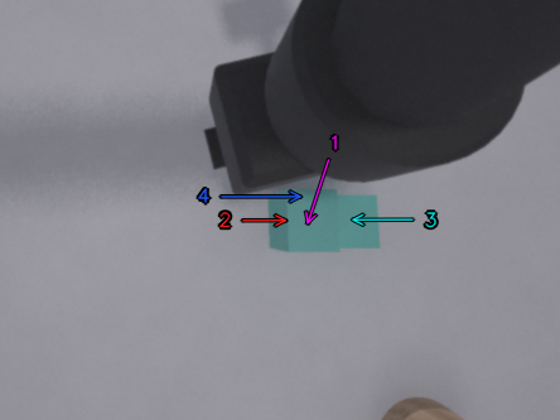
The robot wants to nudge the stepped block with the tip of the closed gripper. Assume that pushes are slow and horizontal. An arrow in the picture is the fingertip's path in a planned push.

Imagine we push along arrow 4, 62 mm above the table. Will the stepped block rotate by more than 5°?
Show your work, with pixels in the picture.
The push goes from (221, 196) to (300, 196).
In the picture, it goes mostly right.
The center of mass is at (310, 221). Projected to the push's height, it's at (324, 220).
The push's line passes above the center of mass.
Pushing right, above the center of mass, turns it clockwise.
Answer: Yes.
